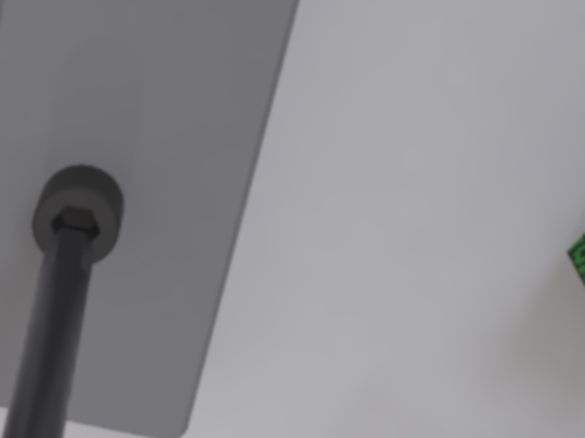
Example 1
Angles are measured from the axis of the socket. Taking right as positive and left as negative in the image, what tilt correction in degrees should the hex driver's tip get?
2°

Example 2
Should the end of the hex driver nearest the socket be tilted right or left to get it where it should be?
right

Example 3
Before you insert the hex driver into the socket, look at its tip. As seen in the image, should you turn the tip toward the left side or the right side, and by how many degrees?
The right side, 2 degrees

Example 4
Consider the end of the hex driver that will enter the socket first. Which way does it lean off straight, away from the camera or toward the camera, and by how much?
Toward the camera, 4°

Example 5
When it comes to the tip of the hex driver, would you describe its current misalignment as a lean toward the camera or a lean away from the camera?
Toward

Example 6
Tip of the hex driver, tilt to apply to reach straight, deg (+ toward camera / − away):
-4°
